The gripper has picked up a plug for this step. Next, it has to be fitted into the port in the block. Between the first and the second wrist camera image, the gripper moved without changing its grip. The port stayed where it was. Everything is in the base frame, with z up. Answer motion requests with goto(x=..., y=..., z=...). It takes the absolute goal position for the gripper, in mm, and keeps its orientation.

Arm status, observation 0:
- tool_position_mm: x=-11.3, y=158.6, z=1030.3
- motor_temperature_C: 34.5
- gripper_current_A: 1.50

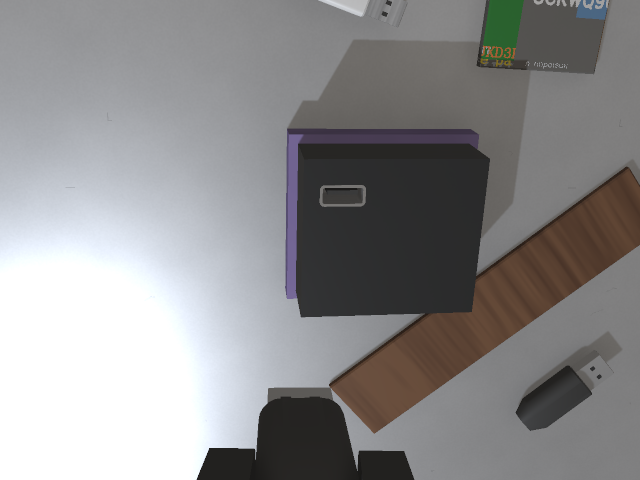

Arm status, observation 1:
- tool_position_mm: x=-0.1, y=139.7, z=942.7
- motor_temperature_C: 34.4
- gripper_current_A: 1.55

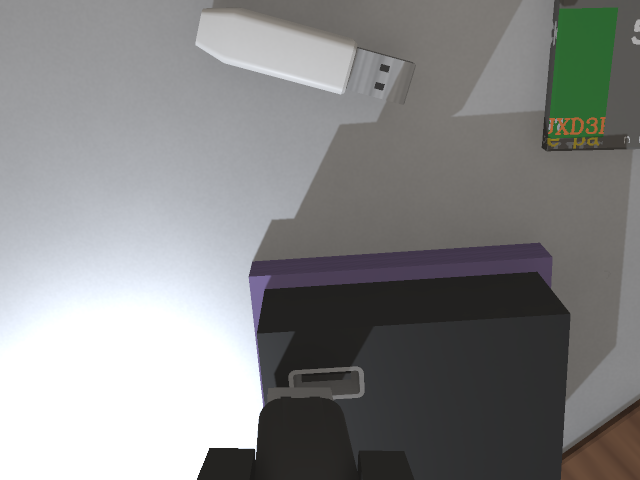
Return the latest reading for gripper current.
1.55 A

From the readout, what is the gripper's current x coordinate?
-0.1 mm

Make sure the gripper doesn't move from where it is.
goto(x=-0.1, y=139.7, z=942.7)

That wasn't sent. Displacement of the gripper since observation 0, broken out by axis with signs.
x=11.2, y=-18.9, z=-87.6
